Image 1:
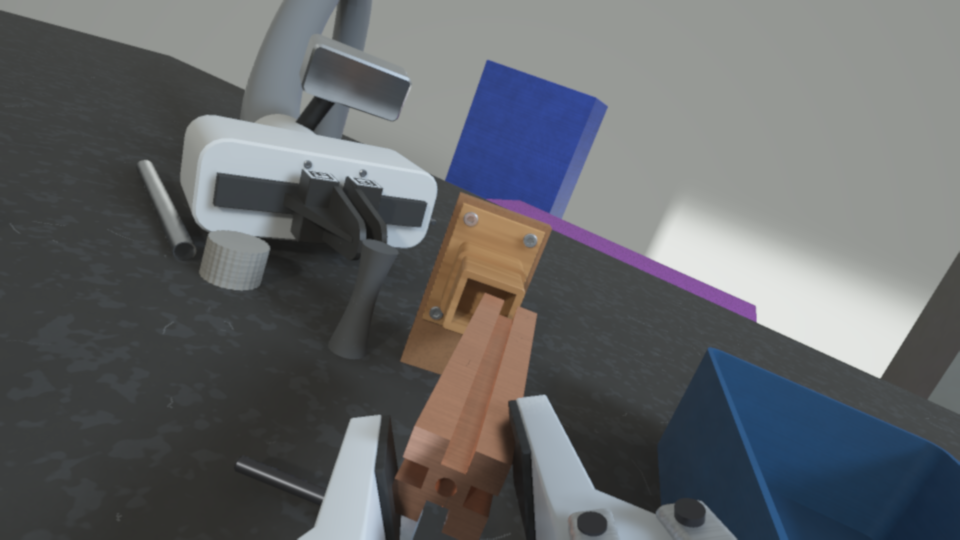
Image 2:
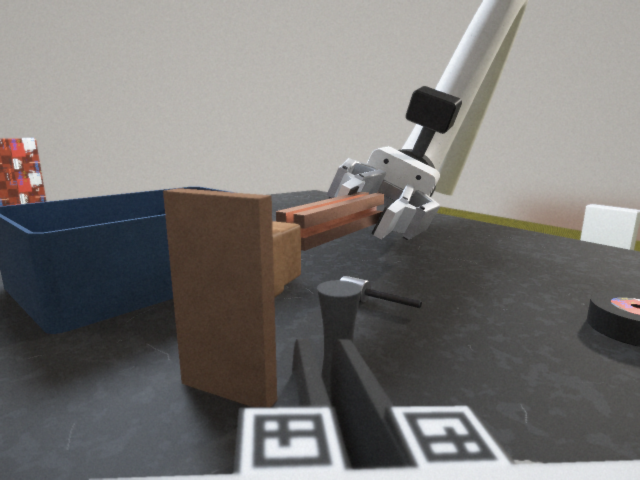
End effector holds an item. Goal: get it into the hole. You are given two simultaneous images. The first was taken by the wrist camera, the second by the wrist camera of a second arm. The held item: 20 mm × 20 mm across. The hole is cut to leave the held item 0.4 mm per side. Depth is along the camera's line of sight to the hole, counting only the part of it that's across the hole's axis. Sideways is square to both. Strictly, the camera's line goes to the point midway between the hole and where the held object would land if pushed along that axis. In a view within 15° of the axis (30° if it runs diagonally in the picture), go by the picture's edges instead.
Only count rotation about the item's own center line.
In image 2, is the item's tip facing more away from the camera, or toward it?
Toward
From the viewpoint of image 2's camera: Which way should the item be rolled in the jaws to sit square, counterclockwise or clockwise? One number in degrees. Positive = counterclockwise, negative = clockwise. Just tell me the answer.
-25
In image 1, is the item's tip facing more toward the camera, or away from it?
Away
